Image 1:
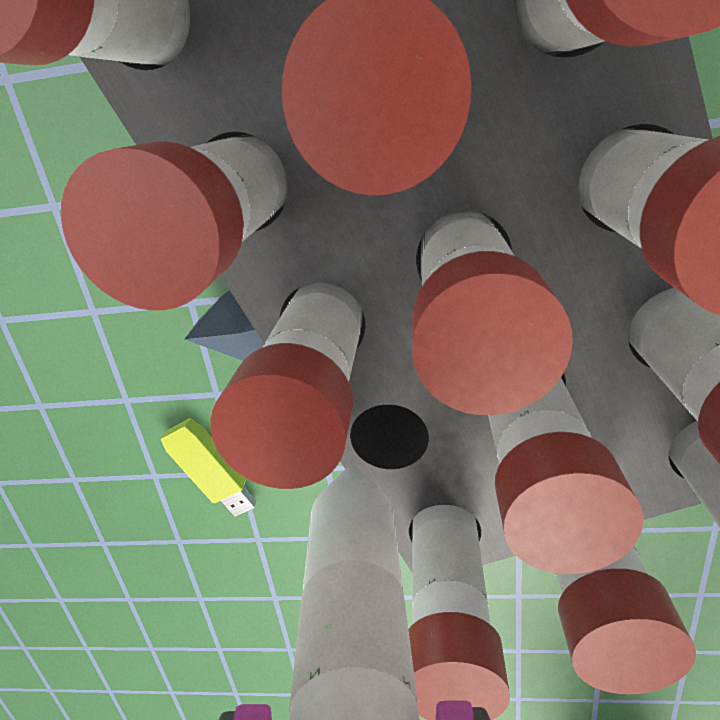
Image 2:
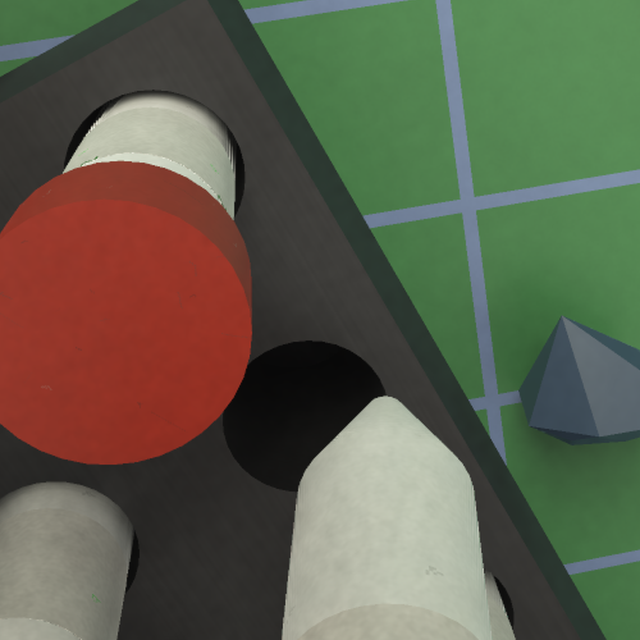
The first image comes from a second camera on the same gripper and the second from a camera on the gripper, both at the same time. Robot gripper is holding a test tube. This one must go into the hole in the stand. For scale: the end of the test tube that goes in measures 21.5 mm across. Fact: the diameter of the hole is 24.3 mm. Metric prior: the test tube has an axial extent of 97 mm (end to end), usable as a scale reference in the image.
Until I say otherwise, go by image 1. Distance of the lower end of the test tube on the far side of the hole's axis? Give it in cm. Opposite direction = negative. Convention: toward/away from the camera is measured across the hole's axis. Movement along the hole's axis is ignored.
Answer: 0.66
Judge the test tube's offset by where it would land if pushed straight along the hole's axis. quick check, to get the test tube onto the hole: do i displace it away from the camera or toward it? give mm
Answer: toward the camera, 6.6 mm
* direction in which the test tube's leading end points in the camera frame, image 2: [-0.02, -0.35, 0.94]
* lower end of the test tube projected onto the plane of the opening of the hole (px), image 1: [355, 451]
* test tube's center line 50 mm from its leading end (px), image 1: [353, 610]
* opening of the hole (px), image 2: [306, 417]
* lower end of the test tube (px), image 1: [352, 474]
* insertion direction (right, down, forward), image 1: [0.10, -0.44, 0.89]
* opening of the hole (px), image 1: [389, 438]
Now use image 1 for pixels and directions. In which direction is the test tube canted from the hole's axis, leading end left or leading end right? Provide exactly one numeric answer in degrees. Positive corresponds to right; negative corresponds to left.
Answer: -6
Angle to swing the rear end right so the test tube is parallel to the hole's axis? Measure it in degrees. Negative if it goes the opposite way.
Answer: -6
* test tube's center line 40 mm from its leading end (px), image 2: [386, 632]
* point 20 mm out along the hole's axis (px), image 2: [313, 490]
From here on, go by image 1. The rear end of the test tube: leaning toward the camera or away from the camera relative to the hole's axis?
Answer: toward
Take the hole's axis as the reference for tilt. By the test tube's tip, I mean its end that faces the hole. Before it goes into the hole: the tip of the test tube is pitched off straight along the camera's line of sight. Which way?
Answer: Away from the lens
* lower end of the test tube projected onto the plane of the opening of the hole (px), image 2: [376, 377]
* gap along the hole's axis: 1.12 cm
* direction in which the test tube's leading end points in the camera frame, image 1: [-0.02, -0.35, 0.94]
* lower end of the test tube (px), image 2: [385, 413]
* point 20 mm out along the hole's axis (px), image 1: [386, 480]
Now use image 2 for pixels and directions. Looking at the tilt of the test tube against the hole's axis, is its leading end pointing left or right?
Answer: right
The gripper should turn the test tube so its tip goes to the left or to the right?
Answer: So the tip goes to the left.
